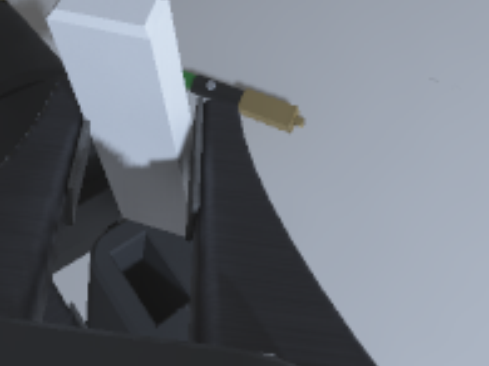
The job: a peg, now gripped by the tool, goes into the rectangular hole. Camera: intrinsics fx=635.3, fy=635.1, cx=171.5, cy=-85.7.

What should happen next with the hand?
Swing the peg's rear end 11.6° right and 10.8° away from the camera, pivoting on its tip. Roll it 34.4° clockwise, as seen from its rear end. Shift the peg 1.1 mm left. Then slide it straight in.
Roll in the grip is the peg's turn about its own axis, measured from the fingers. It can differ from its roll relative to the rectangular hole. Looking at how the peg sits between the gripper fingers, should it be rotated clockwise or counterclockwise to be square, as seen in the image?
Counterclockwise
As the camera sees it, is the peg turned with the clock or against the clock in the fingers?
with
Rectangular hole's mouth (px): [150, 275]
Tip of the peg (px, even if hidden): [165, 213]
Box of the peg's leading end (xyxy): [130, 192, 200, 235]
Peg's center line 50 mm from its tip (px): [127, 79]
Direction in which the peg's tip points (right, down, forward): [0.12, 0.76, 0.64]
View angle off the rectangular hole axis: 29.3°
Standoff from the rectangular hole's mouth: 25.6 mm
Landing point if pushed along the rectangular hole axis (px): [155, 277]
